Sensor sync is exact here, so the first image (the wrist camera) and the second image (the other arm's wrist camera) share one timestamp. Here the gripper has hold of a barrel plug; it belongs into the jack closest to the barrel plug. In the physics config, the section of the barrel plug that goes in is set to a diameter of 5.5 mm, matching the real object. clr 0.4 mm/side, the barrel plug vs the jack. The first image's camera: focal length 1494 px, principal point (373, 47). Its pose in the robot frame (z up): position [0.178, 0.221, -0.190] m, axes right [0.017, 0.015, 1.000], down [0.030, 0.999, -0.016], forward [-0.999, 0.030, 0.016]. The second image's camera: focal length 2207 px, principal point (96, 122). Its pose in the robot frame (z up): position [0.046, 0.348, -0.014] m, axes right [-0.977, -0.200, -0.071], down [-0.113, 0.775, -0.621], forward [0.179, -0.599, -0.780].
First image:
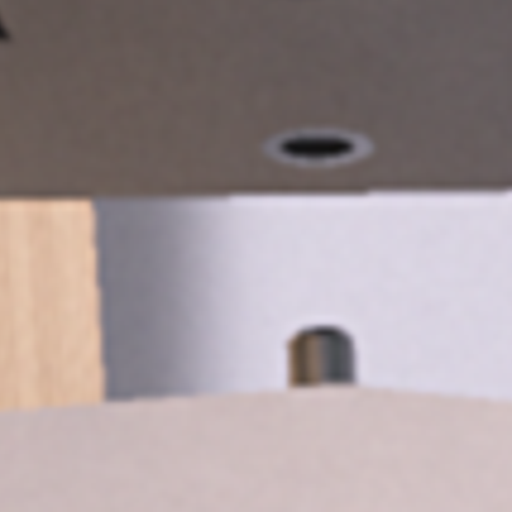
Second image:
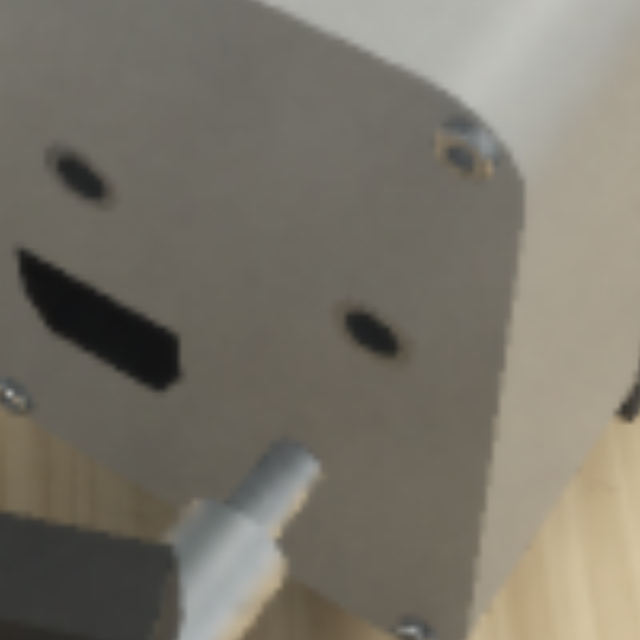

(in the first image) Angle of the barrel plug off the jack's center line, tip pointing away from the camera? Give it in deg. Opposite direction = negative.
0.0
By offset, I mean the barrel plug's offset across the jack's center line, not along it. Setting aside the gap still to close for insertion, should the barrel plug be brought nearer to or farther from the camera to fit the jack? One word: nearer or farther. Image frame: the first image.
nearer
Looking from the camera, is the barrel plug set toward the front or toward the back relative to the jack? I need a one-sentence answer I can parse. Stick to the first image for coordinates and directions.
It is set toward the back.
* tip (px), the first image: (319, 331)
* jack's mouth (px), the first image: (317, 147)
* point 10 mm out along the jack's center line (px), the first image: (318, 265)
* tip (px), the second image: (301, 455)
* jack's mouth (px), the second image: (372, 333)
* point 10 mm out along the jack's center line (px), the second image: (316, 409)
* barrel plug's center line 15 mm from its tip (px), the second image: (210, 574)
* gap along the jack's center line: 14.9 mm
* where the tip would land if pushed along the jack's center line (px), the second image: (385, 340)
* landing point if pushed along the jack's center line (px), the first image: (318, 152)
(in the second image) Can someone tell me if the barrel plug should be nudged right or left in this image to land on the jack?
It should be nudged left.
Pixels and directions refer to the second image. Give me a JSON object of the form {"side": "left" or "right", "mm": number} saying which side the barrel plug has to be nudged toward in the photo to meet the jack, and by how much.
{"side": "left", "mm": 1.4}
